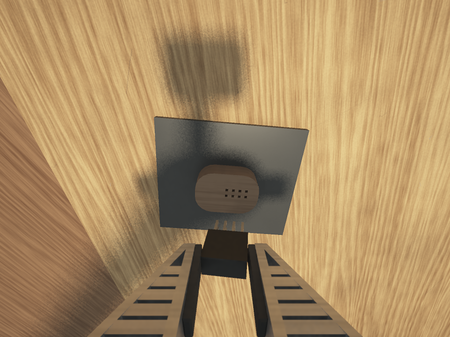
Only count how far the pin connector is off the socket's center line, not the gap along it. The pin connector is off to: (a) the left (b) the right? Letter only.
a
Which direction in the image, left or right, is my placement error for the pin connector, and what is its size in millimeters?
Left, 4.0 mm
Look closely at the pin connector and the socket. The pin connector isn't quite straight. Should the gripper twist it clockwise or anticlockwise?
clockwise
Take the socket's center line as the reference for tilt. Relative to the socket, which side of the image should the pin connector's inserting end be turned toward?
Left
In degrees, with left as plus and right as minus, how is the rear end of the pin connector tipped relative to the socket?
+7.0°
